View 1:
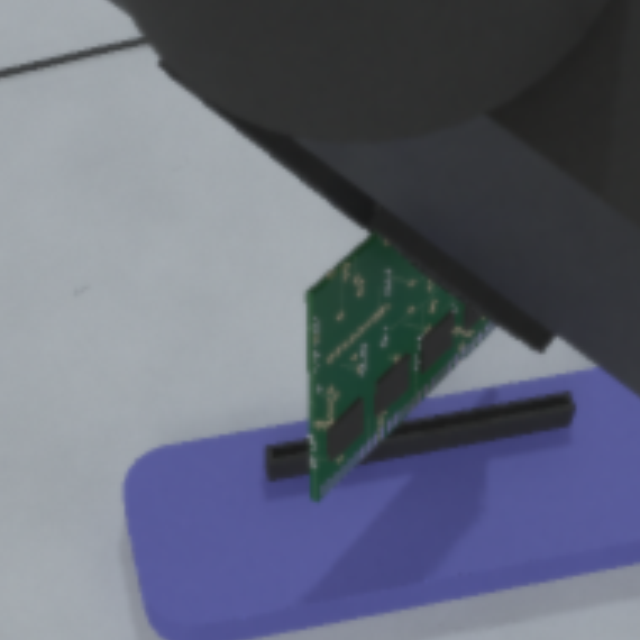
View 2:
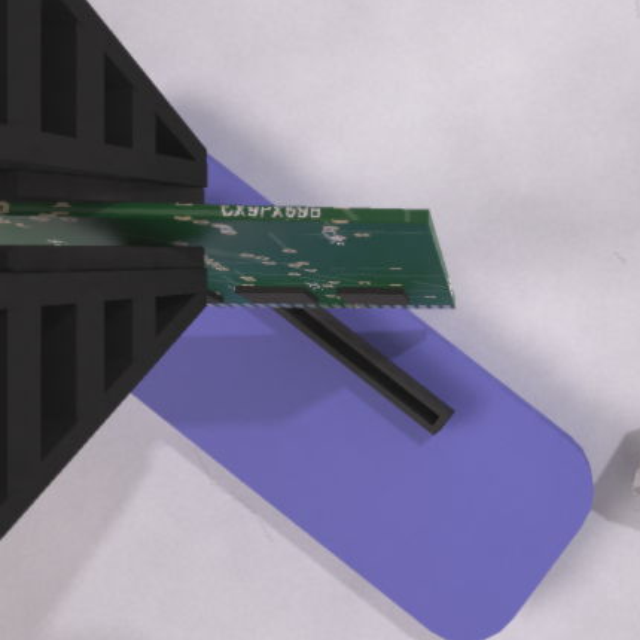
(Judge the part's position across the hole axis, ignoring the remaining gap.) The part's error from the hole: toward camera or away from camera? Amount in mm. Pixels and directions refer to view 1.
Toward camera, 1.1 mm.
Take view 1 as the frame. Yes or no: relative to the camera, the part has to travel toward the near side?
No
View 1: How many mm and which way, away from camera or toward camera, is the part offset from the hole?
1.1 mm toward the camera.
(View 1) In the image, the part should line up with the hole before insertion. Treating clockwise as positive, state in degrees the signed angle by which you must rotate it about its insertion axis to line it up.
+38°
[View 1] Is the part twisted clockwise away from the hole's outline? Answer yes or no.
No
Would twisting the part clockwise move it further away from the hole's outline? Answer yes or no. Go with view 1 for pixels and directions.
No
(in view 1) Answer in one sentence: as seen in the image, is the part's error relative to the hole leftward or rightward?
Its error is leftward.
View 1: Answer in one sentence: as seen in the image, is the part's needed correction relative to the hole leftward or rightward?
Its needed correction is rightward.
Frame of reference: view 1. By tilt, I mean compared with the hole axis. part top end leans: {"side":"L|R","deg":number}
{"side":"L","deg":4}
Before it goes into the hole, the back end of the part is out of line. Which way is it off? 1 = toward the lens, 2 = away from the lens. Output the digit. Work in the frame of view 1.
2
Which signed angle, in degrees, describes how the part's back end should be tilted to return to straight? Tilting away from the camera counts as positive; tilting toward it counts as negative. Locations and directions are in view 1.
-8°
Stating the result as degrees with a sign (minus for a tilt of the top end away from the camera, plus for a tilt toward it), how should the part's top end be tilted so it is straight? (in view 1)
+8°
